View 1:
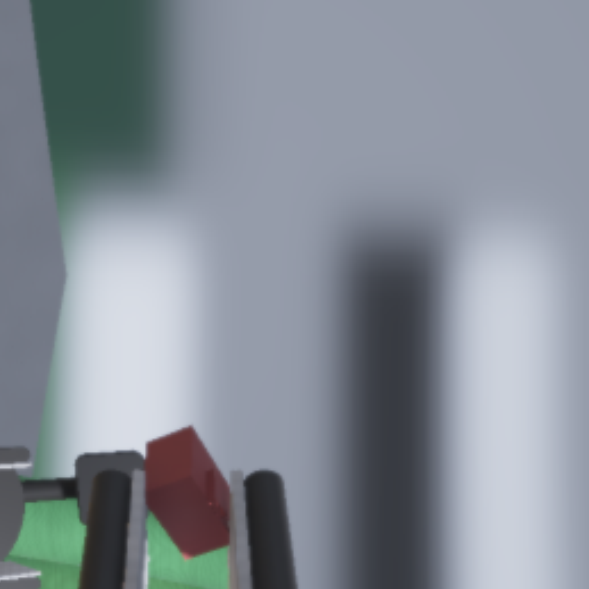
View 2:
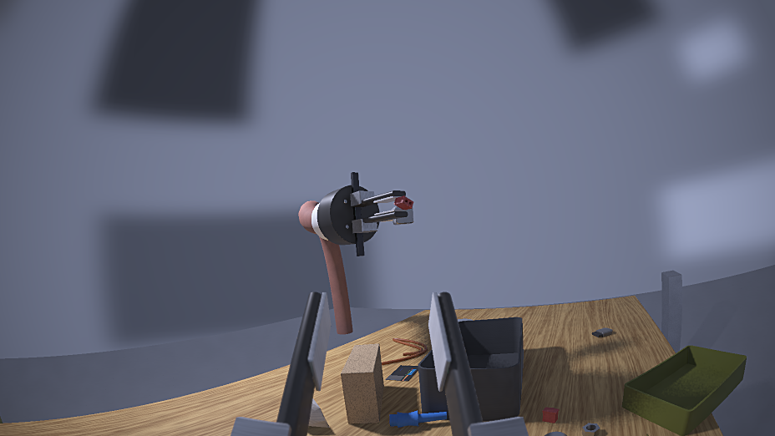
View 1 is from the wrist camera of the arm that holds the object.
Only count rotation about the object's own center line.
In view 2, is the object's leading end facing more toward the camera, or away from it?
toward
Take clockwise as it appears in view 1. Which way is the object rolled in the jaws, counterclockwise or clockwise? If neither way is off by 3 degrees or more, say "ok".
counterclockwise
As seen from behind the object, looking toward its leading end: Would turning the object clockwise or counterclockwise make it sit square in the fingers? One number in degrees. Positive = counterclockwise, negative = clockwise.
-26.0
